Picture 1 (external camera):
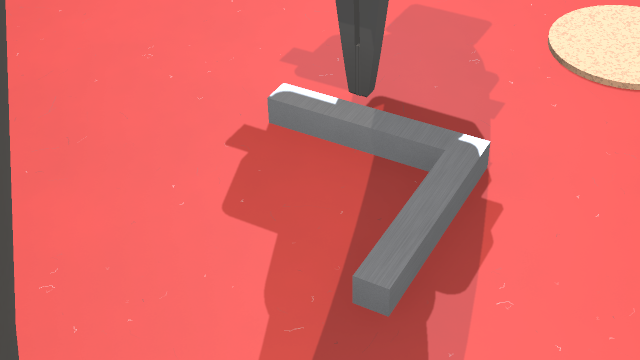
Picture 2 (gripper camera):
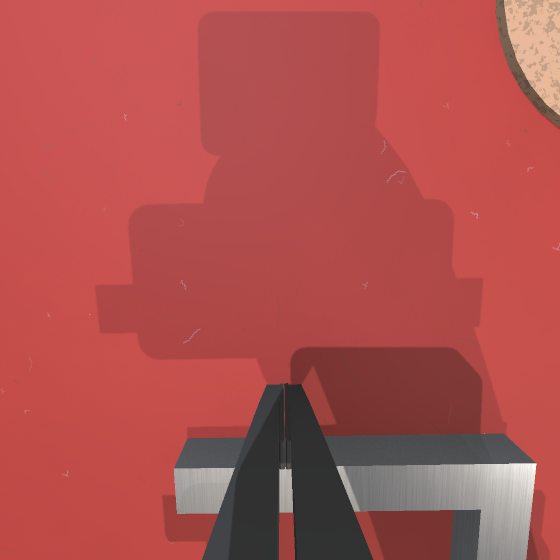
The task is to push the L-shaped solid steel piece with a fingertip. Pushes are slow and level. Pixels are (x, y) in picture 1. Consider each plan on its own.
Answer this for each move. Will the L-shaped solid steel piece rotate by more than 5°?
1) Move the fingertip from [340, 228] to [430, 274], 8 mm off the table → Yes
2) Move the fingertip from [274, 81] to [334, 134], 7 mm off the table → Yes
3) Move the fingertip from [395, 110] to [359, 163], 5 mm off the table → Yes
